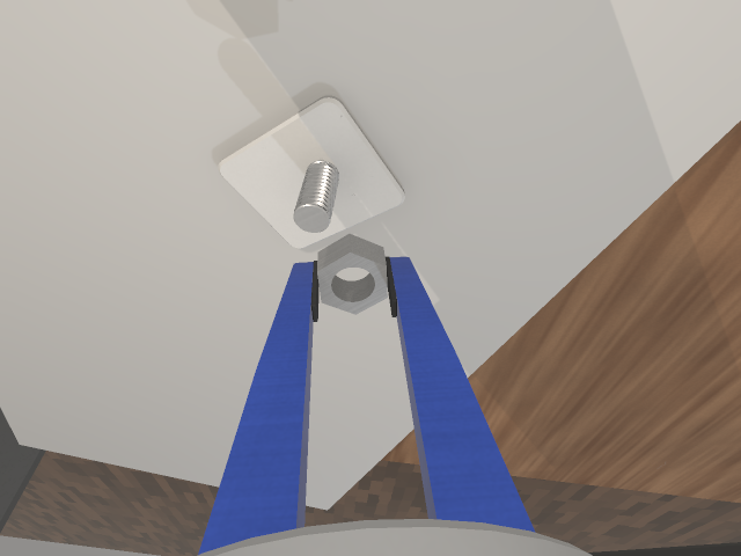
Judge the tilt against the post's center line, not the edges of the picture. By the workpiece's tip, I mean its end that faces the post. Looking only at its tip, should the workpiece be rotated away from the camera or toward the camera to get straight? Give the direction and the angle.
Toward the camera, 12°
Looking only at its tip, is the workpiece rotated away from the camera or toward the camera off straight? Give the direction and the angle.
Away from the camera, 12°
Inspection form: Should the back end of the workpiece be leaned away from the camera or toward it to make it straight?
The back end should be leaned 12° away from the camera.
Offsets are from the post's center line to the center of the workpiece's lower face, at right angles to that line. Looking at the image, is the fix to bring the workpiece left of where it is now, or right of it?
The fix is to bring it left.
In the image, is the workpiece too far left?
No
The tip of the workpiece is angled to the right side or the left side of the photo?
It is angled to the left side.
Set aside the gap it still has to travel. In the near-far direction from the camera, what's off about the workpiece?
It's too far from the camera.
